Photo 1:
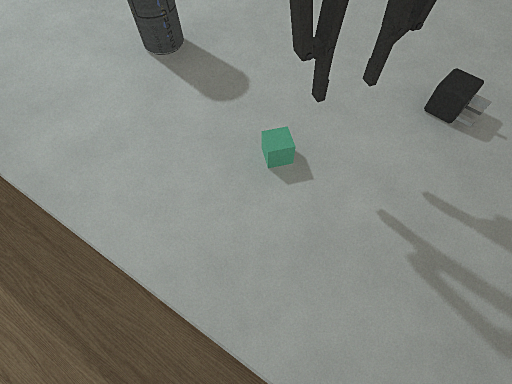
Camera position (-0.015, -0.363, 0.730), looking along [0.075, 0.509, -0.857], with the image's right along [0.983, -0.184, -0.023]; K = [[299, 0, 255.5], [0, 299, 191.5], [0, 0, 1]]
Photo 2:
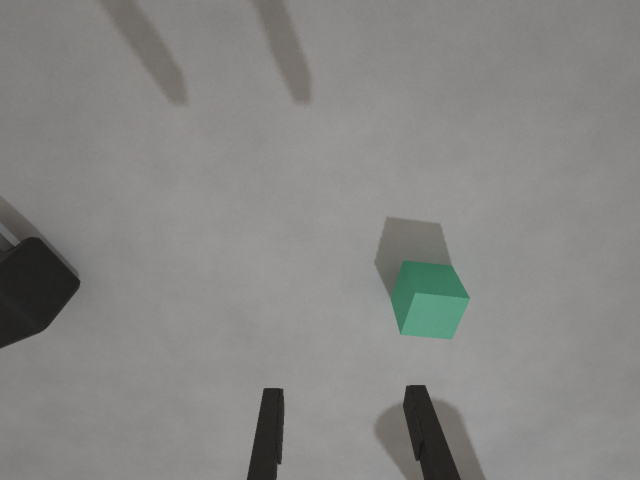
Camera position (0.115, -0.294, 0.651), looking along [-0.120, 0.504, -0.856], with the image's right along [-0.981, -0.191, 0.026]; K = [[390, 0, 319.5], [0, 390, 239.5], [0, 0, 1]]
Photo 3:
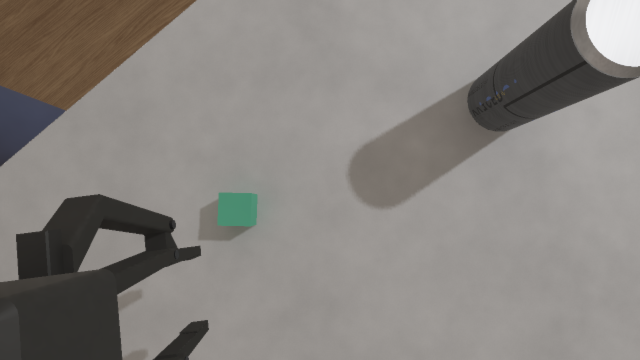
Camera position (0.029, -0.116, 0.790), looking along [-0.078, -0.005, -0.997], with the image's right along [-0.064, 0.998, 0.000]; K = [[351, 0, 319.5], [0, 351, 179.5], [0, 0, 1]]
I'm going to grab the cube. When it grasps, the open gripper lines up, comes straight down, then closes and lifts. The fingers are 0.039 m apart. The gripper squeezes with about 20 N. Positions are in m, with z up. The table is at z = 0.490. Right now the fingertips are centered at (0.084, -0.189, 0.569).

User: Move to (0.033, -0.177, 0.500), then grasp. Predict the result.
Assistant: It's held firmly, and lifts cleanly.

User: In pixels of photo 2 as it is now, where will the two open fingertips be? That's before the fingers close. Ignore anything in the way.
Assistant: (387, 304) and (463, 302)

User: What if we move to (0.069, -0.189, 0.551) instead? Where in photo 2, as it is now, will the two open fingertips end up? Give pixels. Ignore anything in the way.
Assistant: (326, 359) and (431, 357)

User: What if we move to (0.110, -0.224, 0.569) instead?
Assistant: (206, 307) and (350, 304)
